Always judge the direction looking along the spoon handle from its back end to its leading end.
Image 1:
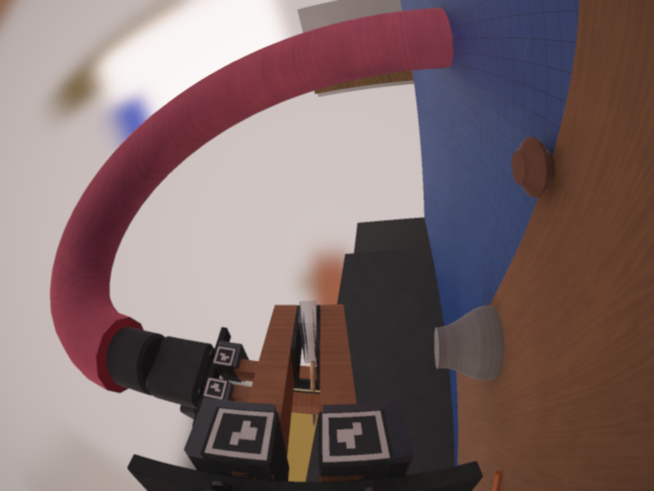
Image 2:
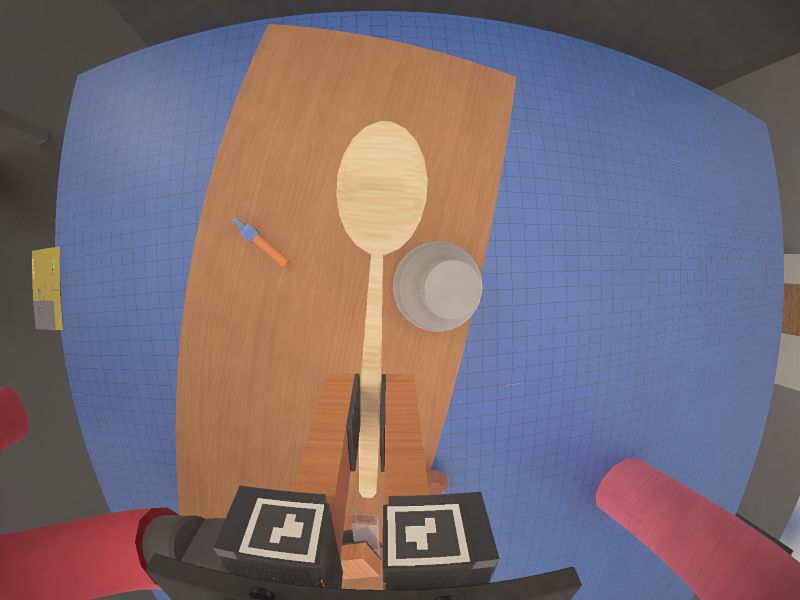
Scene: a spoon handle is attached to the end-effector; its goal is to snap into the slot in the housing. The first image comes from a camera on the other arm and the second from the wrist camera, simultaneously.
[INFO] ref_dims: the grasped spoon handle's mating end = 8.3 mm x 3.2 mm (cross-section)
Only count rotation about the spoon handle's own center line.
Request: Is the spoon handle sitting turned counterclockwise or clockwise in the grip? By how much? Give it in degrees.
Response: Clockwise, 5 deg
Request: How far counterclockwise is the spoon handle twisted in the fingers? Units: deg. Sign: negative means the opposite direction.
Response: -5
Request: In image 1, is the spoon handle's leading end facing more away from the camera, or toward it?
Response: Toward
